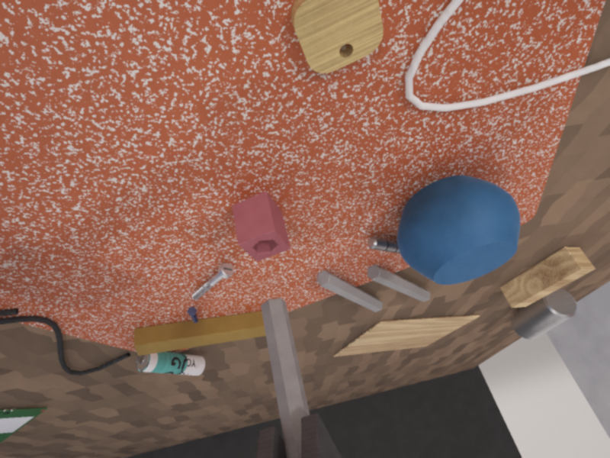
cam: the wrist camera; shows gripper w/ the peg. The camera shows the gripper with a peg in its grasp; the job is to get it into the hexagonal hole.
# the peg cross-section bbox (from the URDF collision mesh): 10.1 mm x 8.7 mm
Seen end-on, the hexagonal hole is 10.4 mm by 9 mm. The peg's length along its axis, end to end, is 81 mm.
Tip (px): [273, 302]
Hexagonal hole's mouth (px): [265, 247]
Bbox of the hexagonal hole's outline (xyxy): [253, 240, 277, 253]
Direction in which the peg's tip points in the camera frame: [-0.23, -0.80, 0.55]
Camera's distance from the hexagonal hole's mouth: 14.9 cm
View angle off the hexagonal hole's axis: 59°
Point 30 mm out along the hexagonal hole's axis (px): [279, 319]
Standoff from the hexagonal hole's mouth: 18.2 mm
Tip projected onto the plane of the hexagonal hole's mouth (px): [265, 262]
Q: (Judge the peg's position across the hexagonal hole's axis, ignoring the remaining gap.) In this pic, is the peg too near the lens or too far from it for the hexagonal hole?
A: Too far
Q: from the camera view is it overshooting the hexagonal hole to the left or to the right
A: to the left
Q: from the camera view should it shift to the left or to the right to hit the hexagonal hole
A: to the right
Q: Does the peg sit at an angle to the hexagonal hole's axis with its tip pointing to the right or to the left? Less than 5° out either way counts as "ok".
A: ok
